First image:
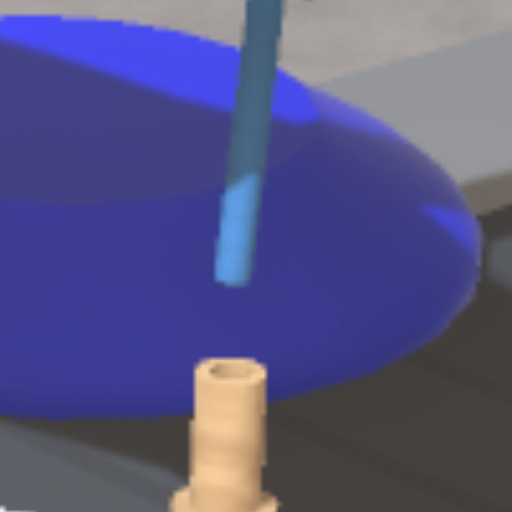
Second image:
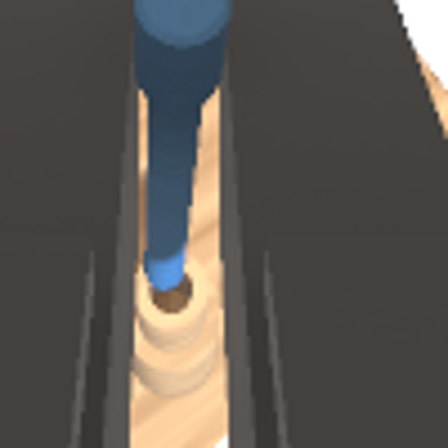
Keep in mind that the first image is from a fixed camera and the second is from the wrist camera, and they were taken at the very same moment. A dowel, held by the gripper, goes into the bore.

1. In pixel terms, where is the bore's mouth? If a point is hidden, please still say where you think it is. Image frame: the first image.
(231, 371)

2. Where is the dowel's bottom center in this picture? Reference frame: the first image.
(232, 282)

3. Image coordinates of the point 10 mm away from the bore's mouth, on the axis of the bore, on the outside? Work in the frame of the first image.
(235, 289)

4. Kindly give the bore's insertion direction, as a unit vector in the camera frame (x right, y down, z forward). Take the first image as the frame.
[-0.03, 0.90, 0.43]

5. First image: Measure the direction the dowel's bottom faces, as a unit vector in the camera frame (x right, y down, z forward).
[-0.10, 0.90, 0.41]

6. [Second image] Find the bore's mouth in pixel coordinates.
(170, 289)

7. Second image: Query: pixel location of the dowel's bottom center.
(163, 270)

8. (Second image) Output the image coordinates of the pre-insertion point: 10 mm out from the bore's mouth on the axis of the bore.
(170, 271)

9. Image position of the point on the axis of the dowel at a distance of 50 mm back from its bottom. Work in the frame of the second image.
(176, 95)

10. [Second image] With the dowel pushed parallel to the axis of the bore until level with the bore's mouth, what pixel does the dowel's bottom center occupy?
(164, 289)

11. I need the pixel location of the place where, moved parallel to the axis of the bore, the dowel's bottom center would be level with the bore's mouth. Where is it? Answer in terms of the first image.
(228, 369)

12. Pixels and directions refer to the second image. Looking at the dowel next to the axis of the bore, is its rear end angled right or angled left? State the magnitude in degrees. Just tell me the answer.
right, 1.6°

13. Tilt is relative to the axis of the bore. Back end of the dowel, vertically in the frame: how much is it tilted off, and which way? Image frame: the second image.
3.6°, up

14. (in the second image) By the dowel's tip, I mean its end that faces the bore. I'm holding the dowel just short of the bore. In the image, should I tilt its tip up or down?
Up

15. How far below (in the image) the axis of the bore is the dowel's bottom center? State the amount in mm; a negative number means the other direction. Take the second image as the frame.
0.0
